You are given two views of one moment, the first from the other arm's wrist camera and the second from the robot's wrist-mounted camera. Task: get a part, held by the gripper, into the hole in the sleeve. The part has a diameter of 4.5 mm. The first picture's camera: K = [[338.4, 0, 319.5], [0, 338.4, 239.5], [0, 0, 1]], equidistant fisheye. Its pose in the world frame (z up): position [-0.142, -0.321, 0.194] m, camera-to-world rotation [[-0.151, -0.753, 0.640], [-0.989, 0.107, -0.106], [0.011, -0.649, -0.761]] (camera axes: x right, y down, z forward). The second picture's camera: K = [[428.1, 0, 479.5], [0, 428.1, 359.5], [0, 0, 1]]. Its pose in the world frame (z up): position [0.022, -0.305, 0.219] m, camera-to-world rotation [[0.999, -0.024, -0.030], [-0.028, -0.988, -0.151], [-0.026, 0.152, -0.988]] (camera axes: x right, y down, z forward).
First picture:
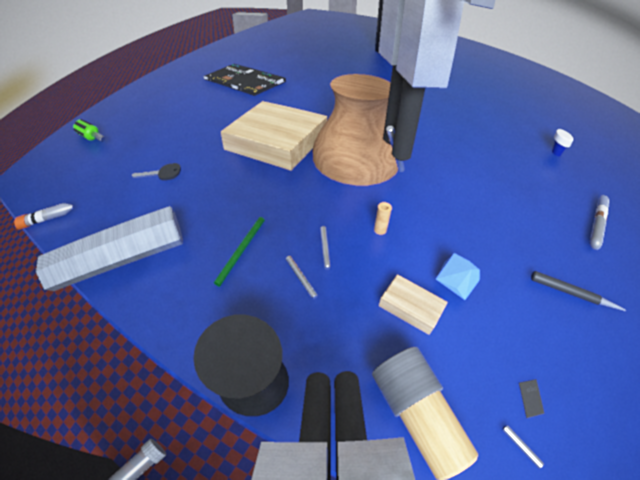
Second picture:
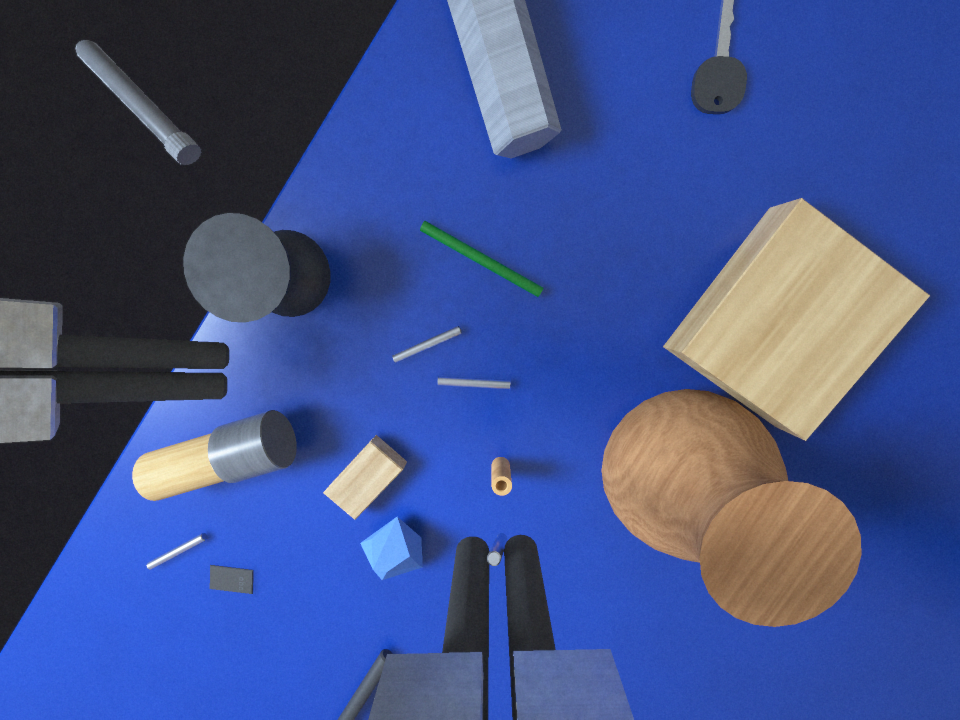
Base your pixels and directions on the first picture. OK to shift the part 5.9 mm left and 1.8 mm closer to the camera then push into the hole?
No. Swing the part's rear end 18° right and 14° farther from the camera, pivoting on its tip. Then make that move, and push it straight in.
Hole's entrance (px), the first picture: (385, 207)
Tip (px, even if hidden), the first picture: (401, 169)
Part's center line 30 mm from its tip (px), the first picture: (392, 137)
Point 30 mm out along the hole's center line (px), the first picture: (391, 175)
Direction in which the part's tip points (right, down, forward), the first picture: [0.35, 0.49, 0.79]
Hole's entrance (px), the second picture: (501, 485)
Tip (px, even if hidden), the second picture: (501, 538)
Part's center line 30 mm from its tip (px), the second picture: (495, 553)
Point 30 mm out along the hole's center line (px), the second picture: (503, 518)
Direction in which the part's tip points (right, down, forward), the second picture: [0.12, 0.24, 0.96]
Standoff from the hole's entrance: 34.8 mm
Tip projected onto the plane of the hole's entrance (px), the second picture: (500, 498)
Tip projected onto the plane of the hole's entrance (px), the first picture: (393, 207)
